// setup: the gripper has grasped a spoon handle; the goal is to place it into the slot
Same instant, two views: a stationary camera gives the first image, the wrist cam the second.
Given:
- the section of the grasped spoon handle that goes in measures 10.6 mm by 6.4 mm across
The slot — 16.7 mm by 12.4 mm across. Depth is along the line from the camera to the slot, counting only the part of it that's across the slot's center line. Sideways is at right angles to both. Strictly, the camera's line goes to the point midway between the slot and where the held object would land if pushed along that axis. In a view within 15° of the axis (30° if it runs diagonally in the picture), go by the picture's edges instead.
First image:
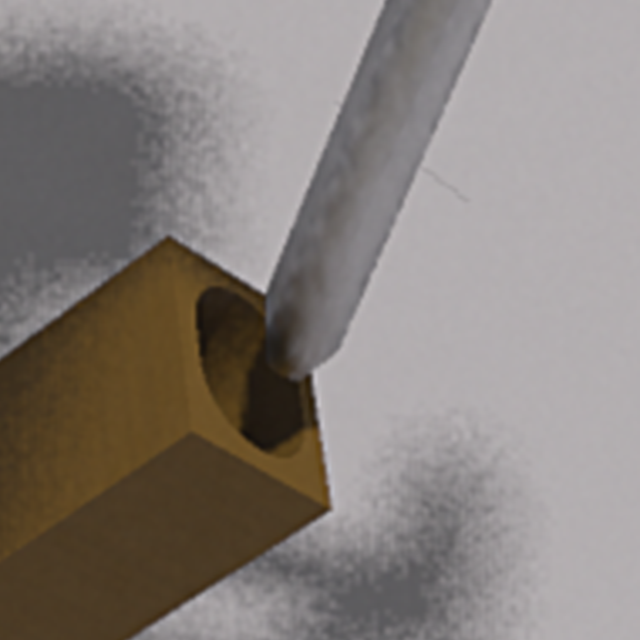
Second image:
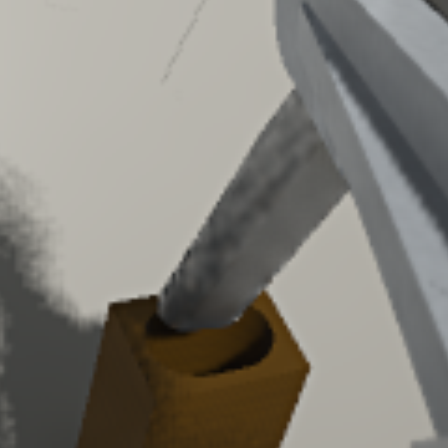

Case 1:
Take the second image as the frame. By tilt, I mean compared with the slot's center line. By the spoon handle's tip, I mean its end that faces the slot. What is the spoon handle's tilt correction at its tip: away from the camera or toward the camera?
The tip needs 28° toward the camera.
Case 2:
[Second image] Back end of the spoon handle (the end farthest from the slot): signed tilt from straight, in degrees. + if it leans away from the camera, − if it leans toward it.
-28°
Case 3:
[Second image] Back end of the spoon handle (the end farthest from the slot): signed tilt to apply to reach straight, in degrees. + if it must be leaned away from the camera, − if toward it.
28°
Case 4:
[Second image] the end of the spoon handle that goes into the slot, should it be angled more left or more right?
right
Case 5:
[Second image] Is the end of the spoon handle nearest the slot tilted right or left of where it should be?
left
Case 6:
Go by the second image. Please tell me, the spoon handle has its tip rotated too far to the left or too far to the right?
Too far to the left.
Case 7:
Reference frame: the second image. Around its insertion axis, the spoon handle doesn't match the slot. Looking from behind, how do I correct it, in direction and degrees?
Counter-clockwise by 12°
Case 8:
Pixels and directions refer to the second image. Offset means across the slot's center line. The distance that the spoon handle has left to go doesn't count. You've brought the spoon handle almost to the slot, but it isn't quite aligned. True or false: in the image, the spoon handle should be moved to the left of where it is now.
False
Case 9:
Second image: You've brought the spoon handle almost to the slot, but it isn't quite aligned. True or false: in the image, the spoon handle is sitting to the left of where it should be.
True
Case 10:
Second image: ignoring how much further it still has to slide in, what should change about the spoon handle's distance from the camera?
make it closer
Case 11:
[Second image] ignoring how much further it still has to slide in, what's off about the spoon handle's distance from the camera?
it's too far
